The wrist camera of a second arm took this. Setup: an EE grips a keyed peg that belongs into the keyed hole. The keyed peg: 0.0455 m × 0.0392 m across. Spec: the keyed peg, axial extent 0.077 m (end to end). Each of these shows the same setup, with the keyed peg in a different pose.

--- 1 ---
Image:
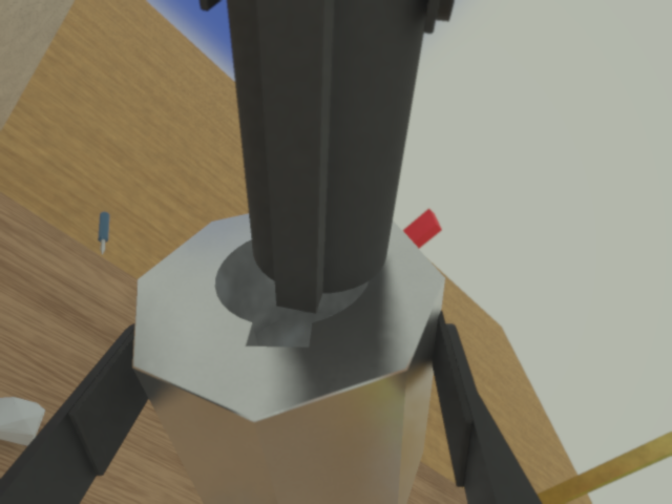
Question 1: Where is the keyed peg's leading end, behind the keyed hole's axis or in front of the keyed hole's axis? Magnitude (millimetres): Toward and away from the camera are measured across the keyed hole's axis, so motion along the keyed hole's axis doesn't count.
behind, 7 mm
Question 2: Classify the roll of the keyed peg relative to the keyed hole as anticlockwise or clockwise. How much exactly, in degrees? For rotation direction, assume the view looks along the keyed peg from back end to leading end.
clockwise, 9 degrees
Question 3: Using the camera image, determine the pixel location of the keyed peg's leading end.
(320,245)
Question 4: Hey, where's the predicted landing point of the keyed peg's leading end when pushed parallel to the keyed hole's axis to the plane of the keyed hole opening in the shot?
(321,252)

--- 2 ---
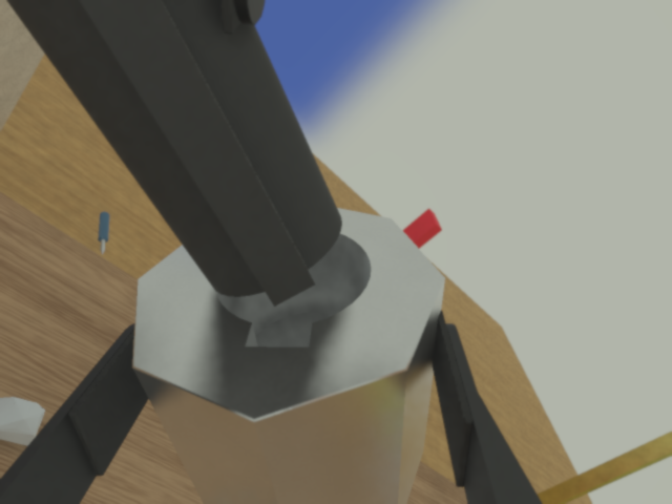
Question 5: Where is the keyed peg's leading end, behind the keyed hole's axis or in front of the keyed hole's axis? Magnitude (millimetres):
behind, 1 mm
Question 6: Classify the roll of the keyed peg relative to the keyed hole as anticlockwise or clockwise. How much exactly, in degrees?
anticlockwise, 22 degrees
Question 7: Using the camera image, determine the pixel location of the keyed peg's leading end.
(275,245)
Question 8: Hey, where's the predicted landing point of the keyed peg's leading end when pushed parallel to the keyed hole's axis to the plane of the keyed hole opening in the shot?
(279,270)

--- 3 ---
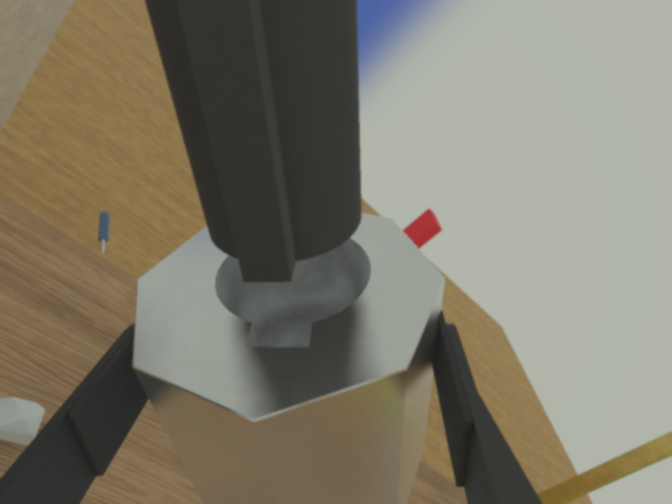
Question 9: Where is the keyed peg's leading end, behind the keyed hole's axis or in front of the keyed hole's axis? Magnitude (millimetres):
0 mm
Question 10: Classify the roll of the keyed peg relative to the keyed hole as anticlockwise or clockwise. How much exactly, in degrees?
0 degrees
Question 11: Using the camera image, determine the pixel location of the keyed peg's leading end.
(285,217)
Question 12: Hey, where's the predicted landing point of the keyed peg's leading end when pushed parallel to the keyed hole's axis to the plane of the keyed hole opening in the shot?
(293,269)

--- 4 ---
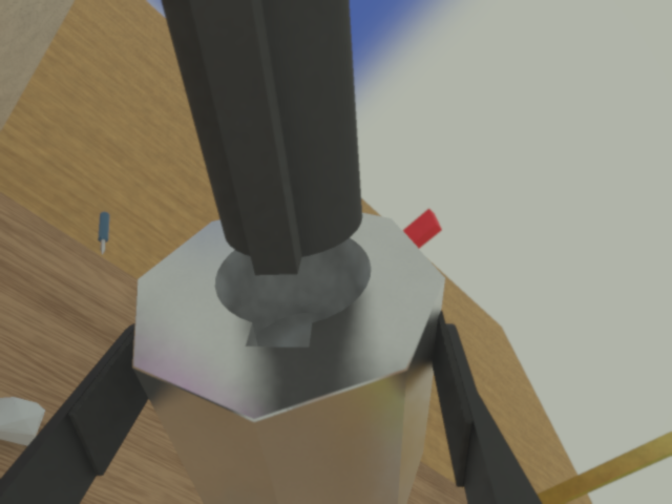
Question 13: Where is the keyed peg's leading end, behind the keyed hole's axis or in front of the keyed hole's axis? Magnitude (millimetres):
behind, 8 mm
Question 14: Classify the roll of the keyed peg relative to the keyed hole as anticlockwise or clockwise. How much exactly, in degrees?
clockwise, 1 degree
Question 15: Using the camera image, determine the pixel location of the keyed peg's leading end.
(293,220)
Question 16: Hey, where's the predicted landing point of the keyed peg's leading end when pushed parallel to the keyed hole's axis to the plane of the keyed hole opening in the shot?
(297,251)

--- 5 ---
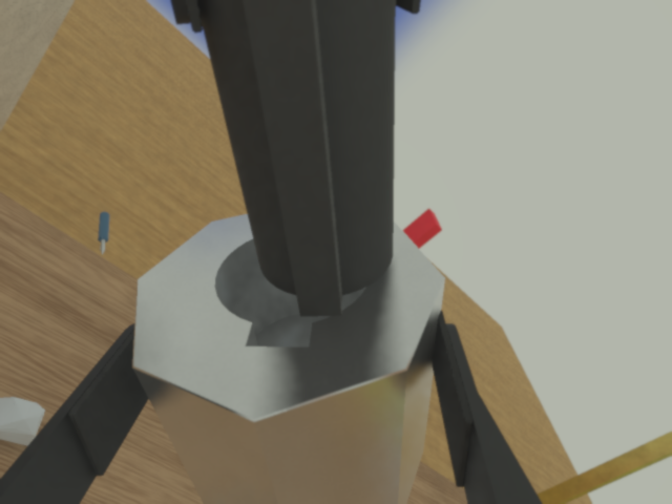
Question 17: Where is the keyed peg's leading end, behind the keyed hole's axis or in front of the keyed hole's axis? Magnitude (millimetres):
behind, 6 mm
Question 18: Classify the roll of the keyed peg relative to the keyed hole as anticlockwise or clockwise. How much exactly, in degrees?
anticlockwise, 1 degree
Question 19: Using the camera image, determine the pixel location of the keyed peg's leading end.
(325,251)
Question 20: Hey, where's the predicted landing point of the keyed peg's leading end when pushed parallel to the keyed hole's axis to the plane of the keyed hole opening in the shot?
(326,253)

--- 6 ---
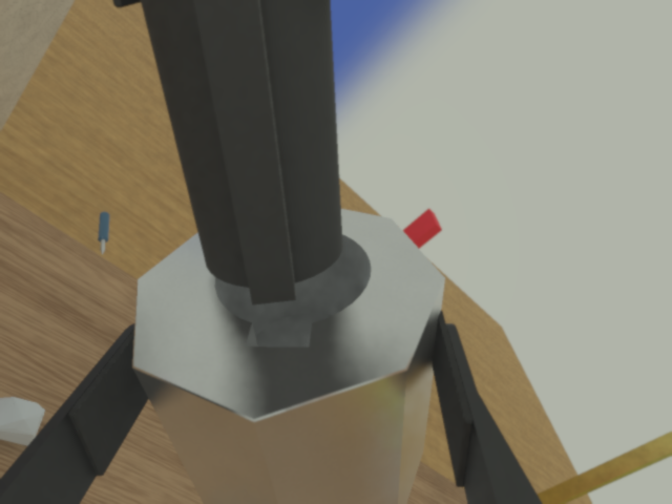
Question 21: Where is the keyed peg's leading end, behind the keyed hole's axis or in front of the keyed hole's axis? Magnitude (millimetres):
behind, 6 mm
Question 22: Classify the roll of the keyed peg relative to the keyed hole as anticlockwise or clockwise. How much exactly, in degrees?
anticlockwise, 10 degrees
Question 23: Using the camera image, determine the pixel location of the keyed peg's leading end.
(274,247)
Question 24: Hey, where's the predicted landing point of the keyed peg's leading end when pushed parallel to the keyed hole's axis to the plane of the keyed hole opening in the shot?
(276,259)

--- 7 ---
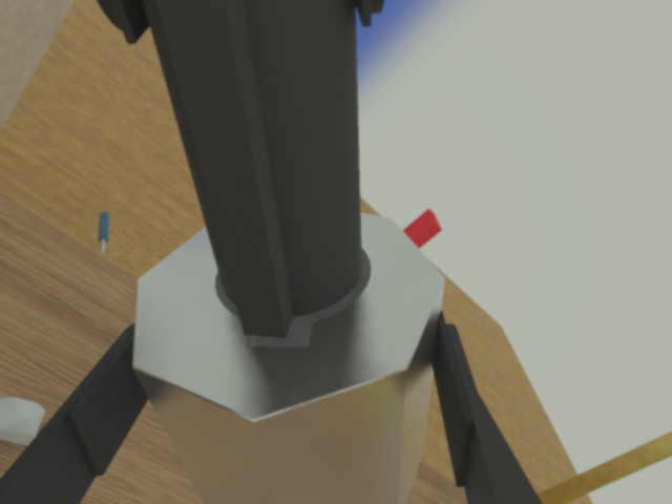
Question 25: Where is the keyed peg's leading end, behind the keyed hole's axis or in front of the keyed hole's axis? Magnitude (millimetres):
0 mm
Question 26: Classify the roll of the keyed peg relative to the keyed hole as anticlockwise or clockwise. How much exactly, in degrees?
clockwise, 6 degrees
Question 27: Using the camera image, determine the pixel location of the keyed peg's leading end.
(292,267)
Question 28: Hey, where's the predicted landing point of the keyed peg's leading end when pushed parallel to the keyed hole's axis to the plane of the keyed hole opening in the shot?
(292,269)

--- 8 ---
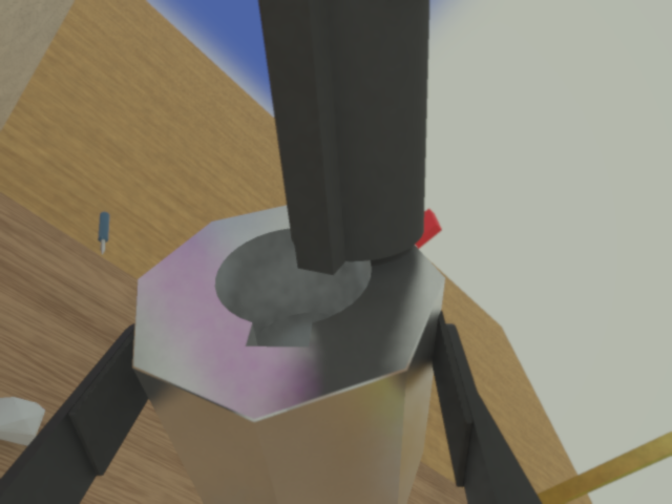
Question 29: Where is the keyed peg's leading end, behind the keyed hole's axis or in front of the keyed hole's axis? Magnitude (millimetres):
behind, 10 mm
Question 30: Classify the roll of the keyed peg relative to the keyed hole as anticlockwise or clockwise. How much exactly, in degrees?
clockwise, 22 degrees
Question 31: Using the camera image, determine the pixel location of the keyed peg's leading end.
(356,228)
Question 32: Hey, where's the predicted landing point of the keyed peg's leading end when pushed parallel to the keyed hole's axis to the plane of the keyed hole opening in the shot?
(357,242)
